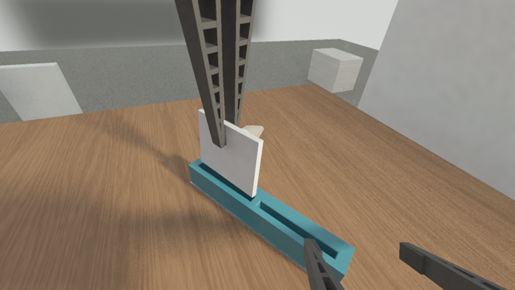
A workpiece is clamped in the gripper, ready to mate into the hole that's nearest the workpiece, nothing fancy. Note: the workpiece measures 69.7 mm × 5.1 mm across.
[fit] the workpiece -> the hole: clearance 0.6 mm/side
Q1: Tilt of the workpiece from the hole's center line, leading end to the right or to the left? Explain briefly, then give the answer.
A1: Leading end at (226, 176)
50 mm back along its center line: (227, 131)
If it were straight, that would be at (223, 133)
The difference has a component of 3.7 px to the right
At about 1.23 px/mm, that's 3.7 / 1.23 = 3.0 mm
Its back end leans asin(3.0 / 50) = 3° that way, so its leading end points to the left
Final answer: Left
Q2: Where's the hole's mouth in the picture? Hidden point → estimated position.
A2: (224, 180)
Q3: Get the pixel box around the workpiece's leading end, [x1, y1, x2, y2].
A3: [201, 158, 255, 197]
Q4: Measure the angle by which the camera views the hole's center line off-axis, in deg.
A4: 43
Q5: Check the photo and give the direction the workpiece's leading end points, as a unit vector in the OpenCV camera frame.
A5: [-0.10, 0.83, 0.55]
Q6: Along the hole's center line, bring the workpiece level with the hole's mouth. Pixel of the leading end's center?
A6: (226, 179)
